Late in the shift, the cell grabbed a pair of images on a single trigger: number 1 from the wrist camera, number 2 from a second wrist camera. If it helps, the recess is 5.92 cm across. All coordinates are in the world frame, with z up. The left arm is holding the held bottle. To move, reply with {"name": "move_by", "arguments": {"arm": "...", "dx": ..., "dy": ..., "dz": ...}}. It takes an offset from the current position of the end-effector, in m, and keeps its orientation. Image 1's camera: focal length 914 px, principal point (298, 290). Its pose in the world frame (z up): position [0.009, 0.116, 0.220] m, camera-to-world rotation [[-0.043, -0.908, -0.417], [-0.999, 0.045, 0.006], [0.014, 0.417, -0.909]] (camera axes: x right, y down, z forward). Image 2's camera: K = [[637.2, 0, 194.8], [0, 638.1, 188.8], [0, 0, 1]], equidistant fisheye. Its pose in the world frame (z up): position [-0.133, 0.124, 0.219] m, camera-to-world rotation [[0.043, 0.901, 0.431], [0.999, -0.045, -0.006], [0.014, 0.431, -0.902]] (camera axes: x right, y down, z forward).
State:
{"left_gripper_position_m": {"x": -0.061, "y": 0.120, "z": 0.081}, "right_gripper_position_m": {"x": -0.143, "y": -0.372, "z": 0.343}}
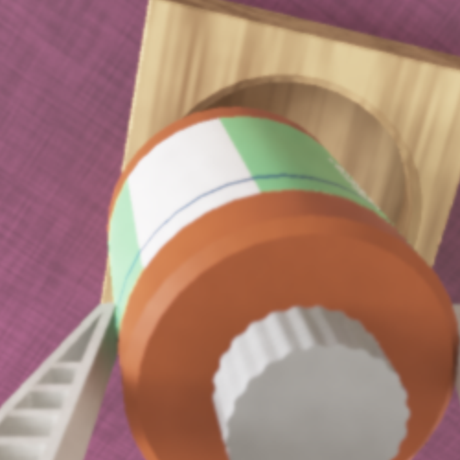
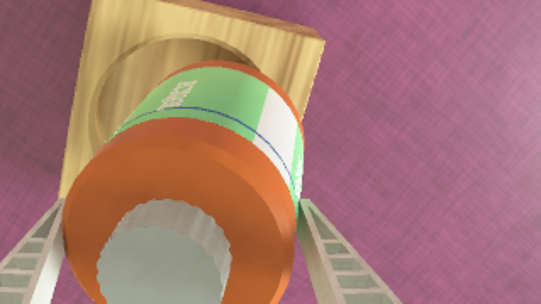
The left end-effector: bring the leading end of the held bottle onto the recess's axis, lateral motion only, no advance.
{"name": "move_by", "arguments": {"arm": "left", "dx": -0.001, "dy": -0.012, "dz": 0.000}}
